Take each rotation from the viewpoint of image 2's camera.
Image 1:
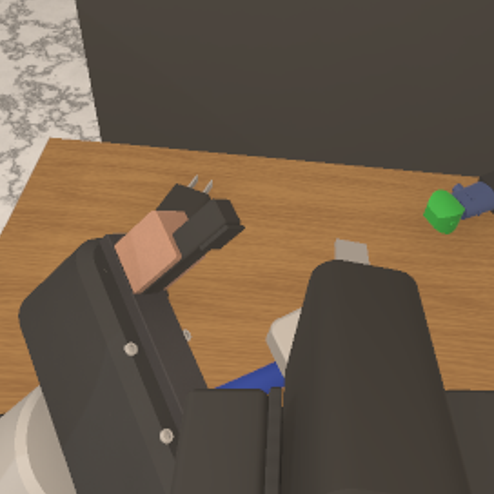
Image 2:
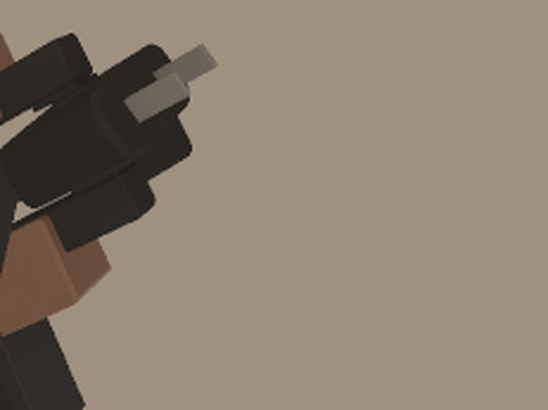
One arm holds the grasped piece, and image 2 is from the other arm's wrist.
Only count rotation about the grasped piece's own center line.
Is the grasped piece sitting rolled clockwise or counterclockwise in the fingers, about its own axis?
counterclockwise
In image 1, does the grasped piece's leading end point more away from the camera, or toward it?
away
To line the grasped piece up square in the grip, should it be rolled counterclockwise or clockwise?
clockwise
